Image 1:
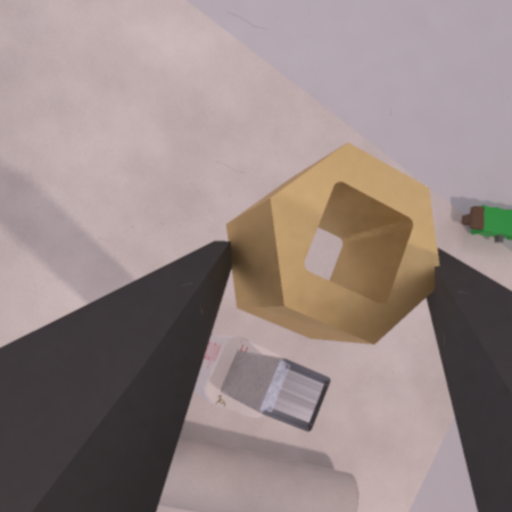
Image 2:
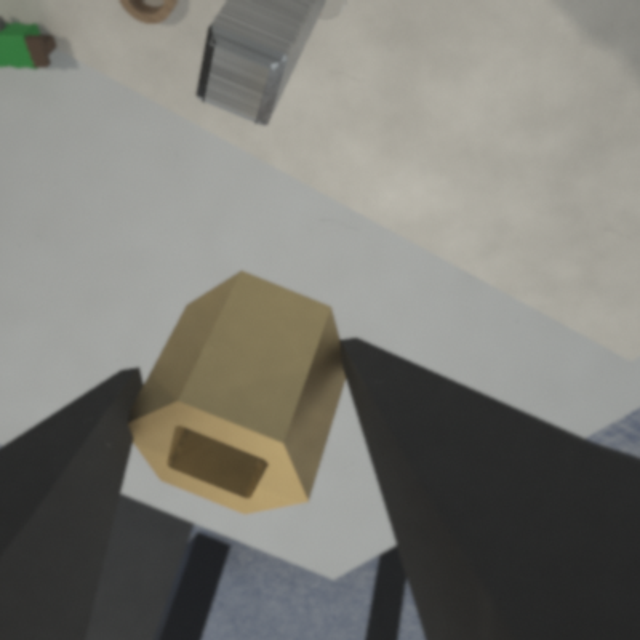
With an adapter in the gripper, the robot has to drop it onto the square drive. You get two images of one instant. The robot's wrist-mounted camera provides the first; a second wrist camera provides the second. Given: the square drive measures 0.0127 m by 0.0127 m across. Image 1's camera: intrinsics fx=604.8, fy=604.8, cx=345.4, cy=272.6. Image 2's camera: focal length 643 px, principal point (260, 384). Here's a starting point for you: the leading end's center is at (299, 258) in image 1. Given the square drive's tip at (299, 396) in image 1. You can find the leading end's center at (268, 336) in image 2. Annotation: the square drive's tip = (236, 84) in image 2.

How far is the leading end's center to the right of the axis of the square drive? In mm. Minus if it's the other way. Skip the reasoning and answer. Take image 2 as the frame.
20.2
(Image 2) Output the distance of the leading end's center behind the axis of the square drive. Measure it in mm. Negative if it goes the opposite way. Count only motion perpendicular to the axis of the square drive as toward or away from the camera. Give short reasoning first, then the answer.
Image 2: leading end at (268, 336), square drive at (236, 84)
Image 1: leading end at (299, 258), square drive at (299, 396)
Let g be the gap along the axis, d the offset away from image 2's camera, and s the offset to the right in image 2
s ≈ 20.2 mm
In image 2 it looks 28.1 mm out along the axis: 0.55 g + 0.82 d - 0.14 s = 28.1
In image 1 it looks -21.8 mm across the axis (down is positive): -0.99 d - 0.13 s = -21.8
Solving: g = 27.4 mm, d = 19.4 mm
=> 19.4
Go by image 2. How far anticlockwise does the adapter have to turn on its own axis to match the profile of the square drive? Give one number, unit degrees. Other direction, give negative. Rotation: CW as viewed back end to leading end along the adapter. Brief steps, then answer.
Across its leading end, its midline runs from (192, 305) to (344, 366)
Matched to the square drive, that would run from (192, 304) to (343, 368)
So it's rolled about 2° anticlockwise
=> -2
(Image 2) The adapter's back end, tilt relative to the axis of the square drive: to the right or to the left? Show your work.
Leading end at (268, 336)
20 mm back along its center line: (225, 438)
If it were straight, that would be at (231, 440)
The difference has a component of 6.1 px to the left
At about 7.07 px/mm, that's 6.1 / 7.07 = 0.9 mm
Its back end leans asin(0.9 / 20) = 3° that way, so its leading end points to the right
=> left
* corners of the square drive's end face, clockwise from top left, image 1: (286, 364), (329, 381), (311, 427), (267, 410)
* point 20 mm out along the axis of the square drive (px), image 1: (332, 407)
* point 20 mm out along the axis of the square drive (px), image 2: (194, 159)
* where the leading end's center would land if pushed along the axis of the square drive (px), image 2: (306, 226)
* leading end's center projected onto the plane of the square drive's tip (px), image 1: (259, 272)
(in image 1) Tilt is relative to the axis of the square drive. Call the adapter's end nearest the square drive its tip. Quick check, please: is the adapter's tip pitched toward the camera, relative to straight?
Yes
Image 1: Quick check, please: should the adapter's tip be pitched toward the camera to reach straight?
No
